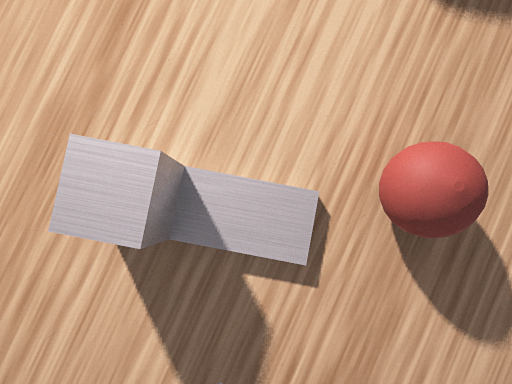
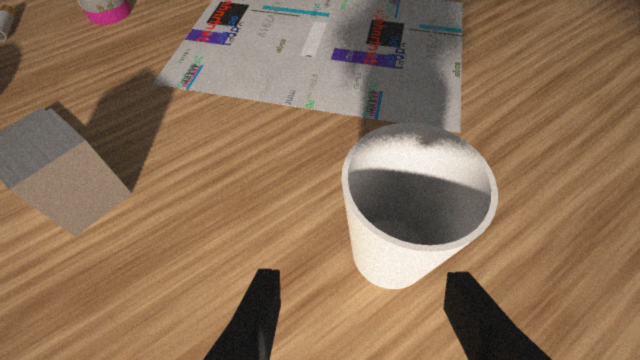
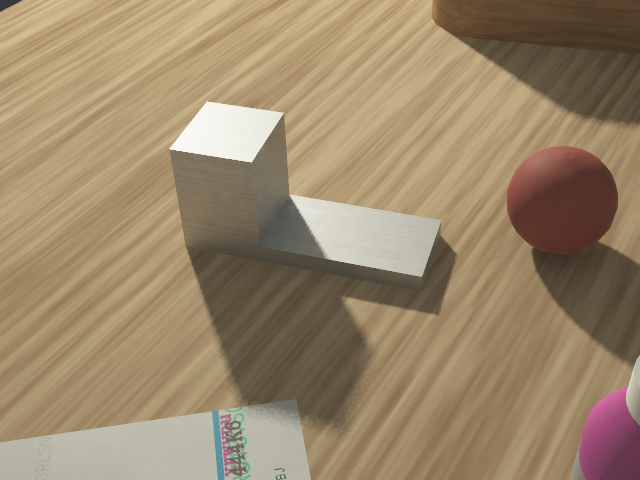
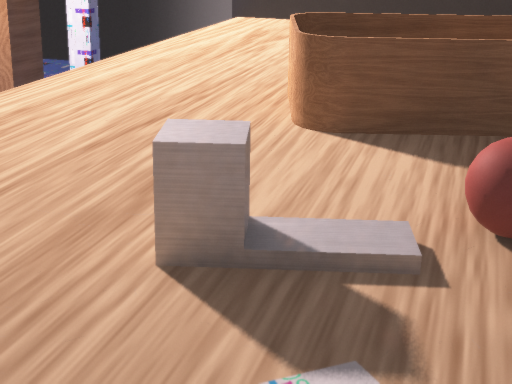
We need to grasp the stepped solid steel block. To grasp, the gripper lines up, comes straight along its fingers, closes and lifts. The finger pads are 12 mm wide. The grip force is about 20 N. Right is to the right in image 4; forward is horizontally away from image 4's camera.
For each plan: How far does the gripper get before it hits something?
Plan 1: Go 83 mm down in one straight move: All the way
